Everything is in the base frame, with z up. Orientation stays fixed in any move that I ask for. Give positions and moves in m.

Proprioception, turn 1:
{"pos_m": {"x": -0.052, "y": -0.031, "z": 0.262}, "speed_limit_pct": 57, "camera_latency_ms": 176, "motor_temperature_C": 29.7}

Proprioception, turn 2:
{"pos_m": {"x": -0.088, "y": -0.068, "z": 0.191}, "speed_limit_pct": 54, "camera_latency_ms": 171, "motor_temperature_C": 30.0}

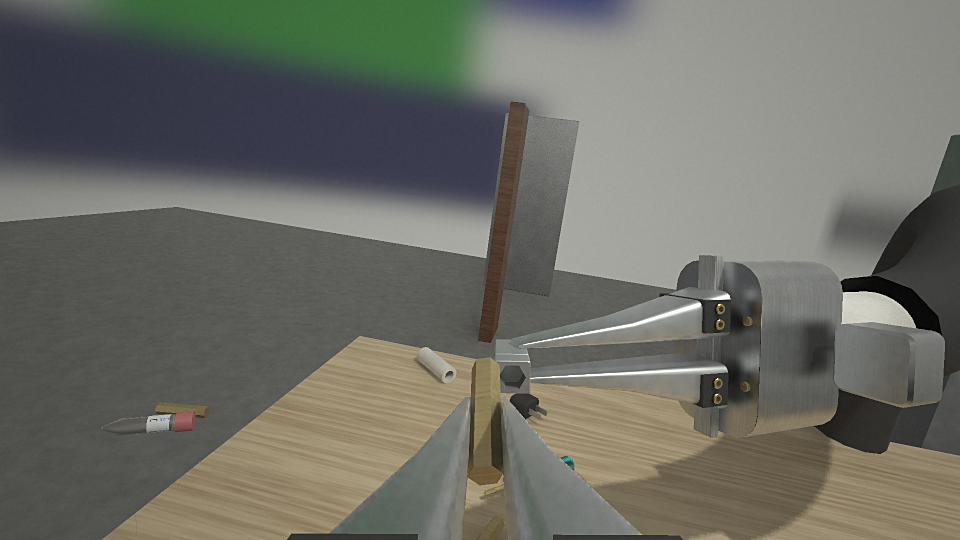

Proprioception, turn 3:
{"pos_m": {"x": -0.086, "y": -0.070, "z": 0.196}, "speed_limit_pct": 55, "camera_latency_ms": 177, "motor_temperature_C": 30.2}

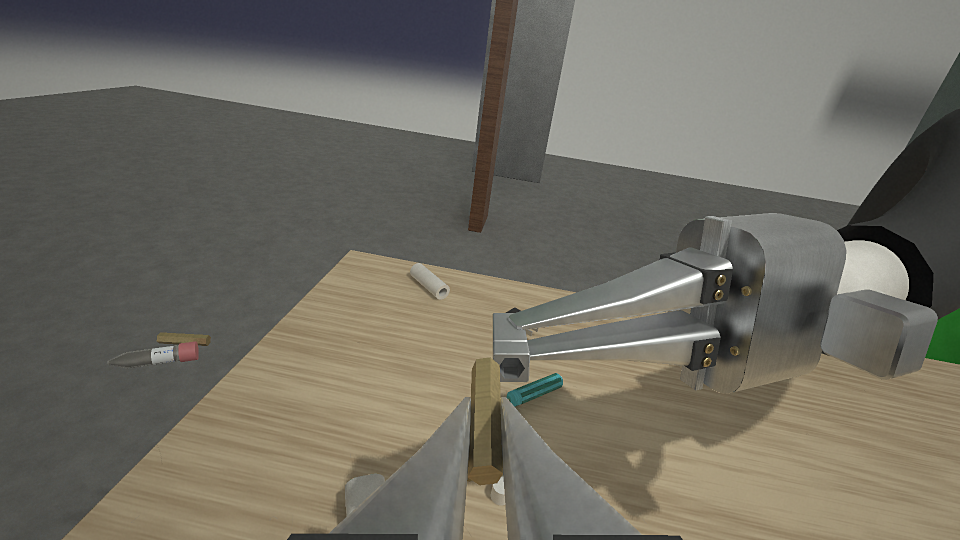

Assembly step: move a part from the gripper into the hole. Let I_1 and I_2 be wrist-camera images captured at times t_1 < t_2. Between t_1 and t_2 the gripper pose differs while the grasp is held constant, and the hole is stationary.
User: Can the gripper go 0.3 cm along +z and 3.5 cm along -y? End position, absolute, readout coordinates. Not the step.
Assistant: {"x": -0.086, "y": -0.105, "z": 0.199}
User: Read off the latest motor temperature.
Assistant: 30.2 C
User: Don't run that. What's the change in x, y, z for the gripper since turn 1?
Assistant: {"x": -0.034, "y": -0.039, "z": -0.066}
